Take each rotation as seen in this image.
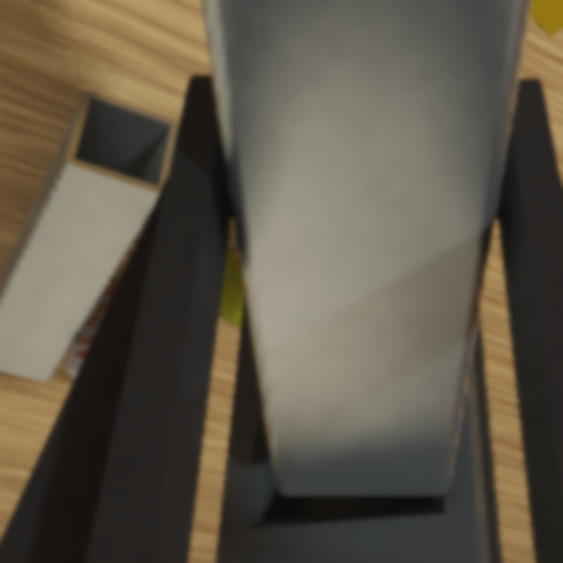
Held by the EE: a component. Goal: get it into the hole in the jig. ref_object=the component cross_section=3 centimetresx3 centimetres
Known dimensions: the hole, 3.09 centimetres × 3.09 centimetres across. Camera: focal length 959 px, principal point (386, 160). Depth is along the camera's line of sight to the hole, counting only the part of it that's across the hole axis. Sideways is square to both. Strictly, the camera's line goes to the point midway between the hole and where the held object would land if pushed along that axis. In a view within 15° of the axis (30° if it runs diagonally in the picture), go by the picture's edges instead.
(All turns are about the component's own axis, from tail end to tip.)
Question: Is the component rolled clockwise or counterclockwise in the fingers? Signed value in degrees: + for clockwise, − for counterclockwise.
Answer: 0.0
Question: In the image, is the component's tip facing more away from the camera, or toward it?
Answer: Away
